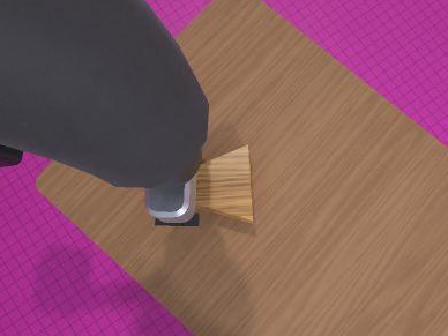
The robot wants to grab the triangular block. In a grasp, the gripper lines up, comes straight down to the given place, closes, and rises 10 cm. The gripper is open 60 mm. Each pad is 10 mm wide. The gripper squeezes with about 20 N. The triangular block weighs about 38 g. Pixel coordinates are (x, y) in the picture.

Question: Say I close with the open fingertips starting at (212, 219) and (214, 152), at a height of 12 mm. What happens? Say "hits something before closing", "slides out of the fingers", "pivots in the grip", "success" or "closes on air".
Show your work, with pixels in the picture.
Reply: Way in: clear.
The fingers overlap it by 8 mm from their tips.
Width at the pads: 46 mm
Once gripped, the pads press on it about 20° from head-on.
Weight: about 38 g
Center of mass: (215, 187), 2 mm horizontally from the middle of where it's gripped
The pads can hold that.
Answer: success
